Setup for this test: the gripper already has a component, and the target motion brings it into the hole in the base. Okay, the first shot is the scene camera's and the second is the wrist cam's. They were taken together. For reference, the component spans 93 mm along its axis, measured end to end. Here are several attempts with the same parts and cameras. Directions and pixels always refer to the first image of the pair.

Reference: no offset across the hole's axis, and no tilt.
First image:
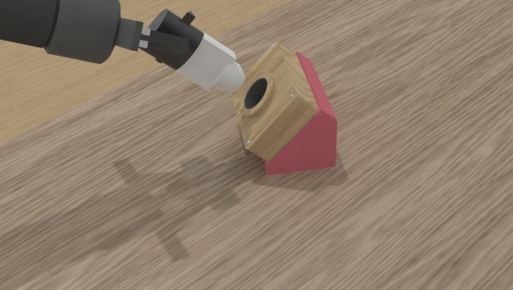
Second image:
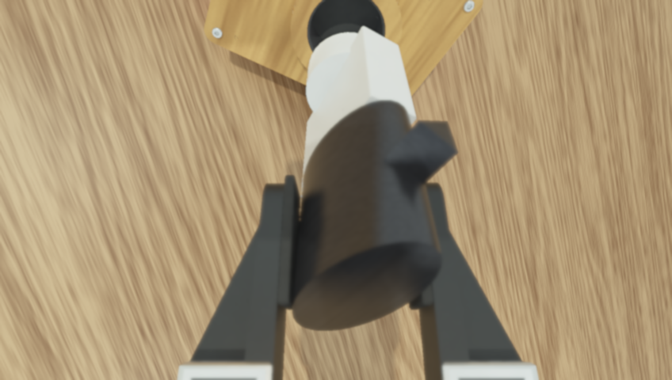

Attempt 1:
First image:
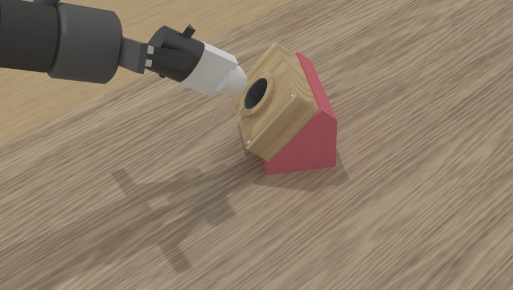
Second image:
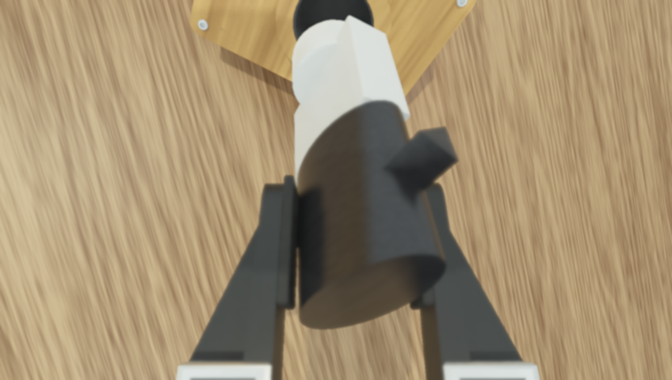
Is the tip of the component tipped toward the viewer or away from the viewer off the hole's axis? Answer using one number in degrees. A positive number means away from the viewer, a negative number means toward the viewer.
8
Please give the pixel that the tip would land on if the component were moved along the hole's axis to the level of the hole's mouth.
(255, 93)
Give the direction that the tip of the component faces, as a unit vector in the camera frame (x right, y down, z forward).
[0.76, 0.28, 0.59]
